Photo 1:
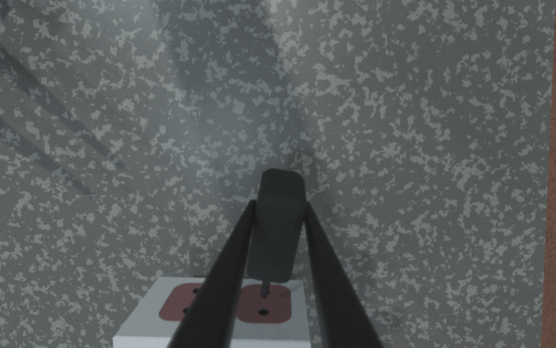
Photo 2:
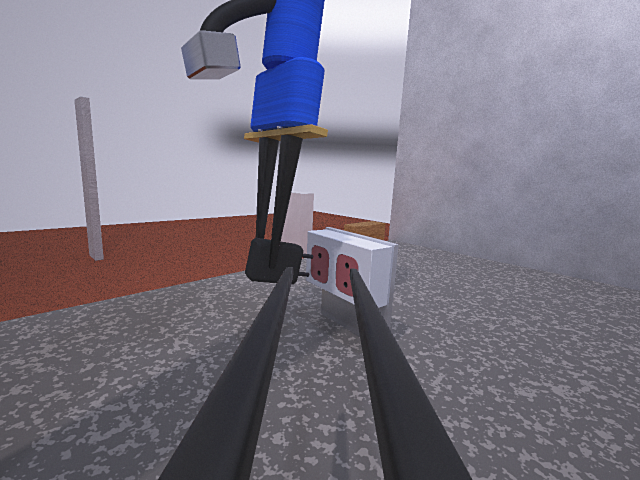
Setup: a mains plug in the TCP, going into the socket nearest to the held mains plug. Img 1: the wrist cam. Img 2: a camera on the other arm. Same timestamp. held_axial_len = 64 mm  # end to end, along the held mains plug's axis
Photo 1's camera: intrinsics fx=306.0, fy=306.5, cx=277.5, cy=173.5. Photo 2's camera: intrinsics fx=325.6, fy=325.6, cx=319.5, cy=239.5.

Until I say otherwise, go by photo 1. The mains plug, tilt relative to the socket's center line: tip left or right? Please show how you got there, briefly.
Tip at (264, 283)
50 mm back along its center line: (279, 207)
If it were straight, that would be at (266, 198)
The difference has a component of 13.0 px right
At about 1.91 px/mm, that's 13.0 / 1.91 = 6.8 mm
Its back end leans asin(6.8 / 50) = 8° that way, so its tip points left
Answer: left
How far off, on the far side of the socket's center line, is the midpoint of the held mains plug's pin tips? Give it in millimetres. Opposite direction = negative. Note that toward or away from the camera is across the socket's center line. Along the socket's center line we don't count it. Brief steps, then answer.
Photo 1: tip at (264, 283), socket at (264, 301)
Photo 2: tip at (310, 265), socket at (319, 264)
Let g be the gap along the axis, d the offset away from photo 1's camera, and s the offset to the right in photo 1
s ≈ 0.0 mm
In photo 1 it looks 9.6 mm out along the axis: 0.83 g + 0.55 d = 9.6
In photo 2 it looks 0.0 mm across the axis (down is positive): 0.95 d - 0.3 s = 0.0
Solving: g = 11.6 mm, d = 0.0 mm
Answer: 0.0
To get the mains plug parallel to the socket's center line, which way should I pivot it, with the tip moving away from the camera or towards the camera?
towards
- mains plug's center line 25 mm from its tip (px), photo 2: (288, 263)
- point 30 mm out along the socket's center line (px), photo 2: (295, 268)
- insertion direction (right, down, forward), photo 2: [0.79, -0.09, 0.61]
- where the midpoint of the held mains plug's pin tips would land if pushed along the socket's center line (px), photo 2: (319, 264)
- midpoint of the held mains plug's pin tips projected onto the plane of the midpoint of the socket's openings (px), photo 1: (264, 301)
